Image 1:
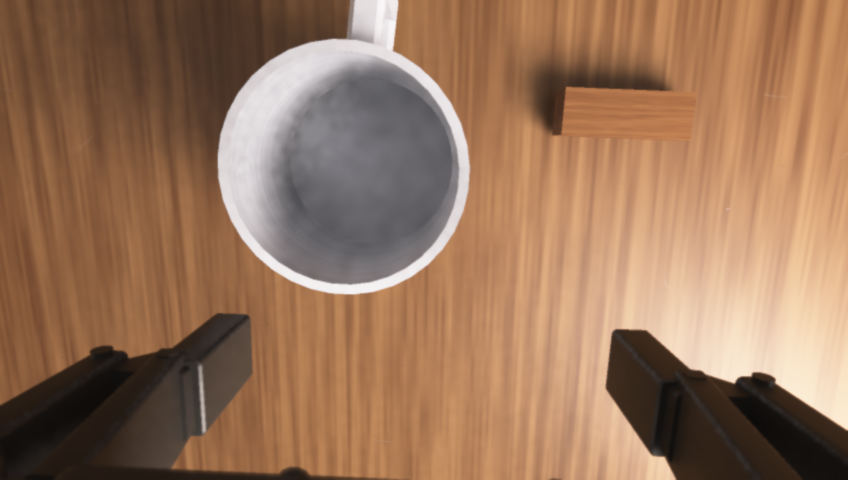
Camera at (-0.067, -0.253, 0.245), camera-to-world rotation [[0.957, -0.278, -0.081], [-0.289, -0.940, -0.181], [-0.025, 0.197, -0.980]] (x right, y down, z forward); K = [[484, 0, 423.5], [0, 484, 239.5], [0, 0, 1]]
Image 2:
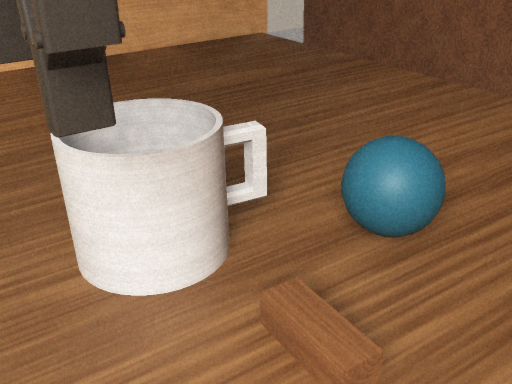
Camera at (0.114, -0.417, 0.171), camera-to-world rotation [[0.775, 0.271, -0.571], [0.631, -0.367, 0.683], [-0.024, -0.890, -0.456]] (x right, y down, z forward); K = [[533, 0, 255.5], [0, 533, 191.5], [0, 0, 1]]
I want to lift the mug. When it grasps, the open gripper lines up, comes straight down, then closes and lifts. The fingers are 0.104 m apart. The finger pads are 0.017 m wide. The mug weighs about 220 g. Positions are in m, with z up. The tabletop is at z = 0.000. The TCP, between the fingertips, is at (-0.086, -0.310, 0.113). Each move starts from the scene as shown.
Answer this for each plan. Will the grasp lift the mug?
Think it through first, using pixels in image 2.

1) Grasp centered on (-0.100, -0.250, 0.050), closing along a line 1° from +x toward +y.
Open fingertips: (91, 148) and (221, 194)
Their height above the table: 0.050 m
Way in: clear.
The fingers overlap it by 0.027 m from their tips.
Width at the pads: 0.086 m
Once gripped, the pads press on it head-on.
Weight: about 220 g
Center of mass: (158, 198), 0.003 m horizontally from the middle of where it's gripped
The pads can hold that.
Answer: Yes

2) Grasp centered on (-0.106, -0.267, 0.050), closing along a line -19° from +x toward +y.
Open fingertips: (89, 146) and (157, 217)
Their height above the table: 0.050 m
Way in: clear.
The fingers overlap it by 0.027 m from their tips.
Width at the pads: 0.084 m
Once gripped, the pads press on it about 10° from head-on.
Weight: about 220 g
Center of mass: (158, 198), 0.021 m horizontally from the middle of where it's gripped
The pads can hold that.
Answer: Yes

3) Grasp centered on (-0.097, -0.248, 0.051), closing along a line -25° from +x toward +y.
Open fingertips: (134, 138) and (190, 209)
Their height above the table: 0.051 m
Way in: clear.
The fingers overlap it by 0.027 m from their tips.
Width at the pads: 0.085 m
Once gripped, the pads press on it head-on.
Weight: about 220 g
Center of mass: (158, 198), 0.003 m horizontally from the middle of where it's gripped
The pads can hold that.
Answer: Yes

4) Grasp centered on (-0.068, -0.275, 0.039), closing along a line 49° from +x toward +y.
Open fingertips: (45, 234) and (261, 212)
Their height above the table: 0.039 m
Way in: clear.
The fingers overlap it by 0.038 m from their tips.
They meet a corner or a slope.
That's too steep for friction to hold.
Answer: No

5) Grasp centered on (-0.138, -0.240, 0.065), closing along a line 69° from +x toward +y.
Open fingertips: (24, 143) and (199, 109)
Their height above the table: 0.065 m
Way in: clear.
The fingers overlap it by 0.013 m from their tips.
They meet a corner or a slope.
That's too steep for friction to hold.
Answer: No

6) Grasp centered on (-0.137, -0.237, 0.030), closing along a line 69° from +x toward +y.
Open fingertips: (43, 198) and (207, 159)
Their height above the table: 0.030 m
Way in: clear.
The fingers overlap it by 0.047 m from their tips.
They meet a corner or a slope.
That's too steep for friction to hold.
Answer: No
